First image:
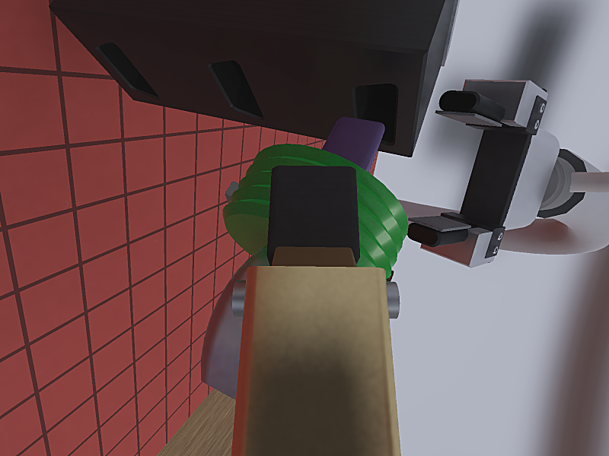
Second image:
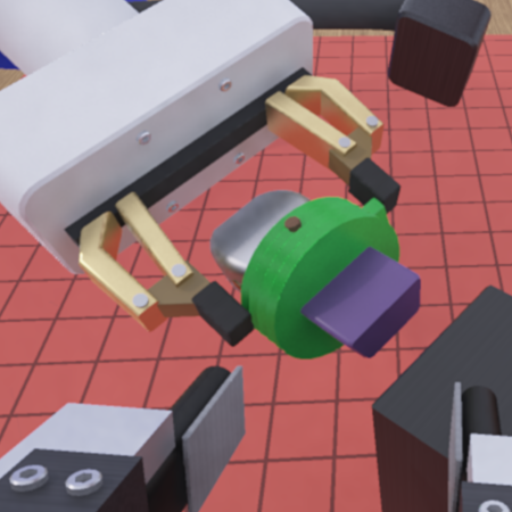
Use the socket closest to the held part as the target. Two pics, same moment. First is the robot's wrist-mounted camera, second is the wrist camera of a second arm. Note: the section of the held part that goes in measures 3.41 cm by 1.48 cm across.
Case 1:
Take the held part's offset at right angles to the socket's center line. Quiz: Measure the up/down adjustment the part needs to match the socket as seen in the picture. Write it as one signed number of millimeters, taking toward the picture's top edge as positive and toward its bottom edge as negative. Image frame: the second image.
-10.1 mm
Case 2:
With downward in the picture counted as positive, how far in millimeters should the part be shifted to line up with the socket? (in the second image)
+10.1 mm
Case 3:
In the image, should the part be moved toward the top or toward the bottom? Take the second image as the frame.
Bottom
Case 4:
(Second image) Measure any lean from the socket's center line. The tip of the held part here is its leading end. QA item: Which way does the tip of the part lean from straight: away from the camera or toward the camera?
The tip leans 6° toward the camera.
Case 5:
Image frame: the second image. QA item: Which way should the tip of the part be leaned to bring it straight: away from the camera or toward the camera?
The tip should be leaned 6° away from the camera.
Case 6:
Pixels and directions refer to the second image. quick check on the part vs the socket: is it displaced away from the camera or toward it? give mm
away from the camera, 5.9 mm
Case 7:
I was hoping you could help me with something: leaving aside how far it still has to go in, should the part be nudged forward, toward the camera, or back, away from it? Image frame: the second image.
forward
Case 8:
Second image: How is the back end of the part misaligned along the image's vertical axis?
Tilted up
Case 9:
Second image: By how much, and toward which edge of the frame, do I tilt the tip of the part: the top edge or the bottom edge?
3° toward the top edge
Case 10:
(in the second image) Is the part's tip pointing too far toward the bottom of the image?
Yes
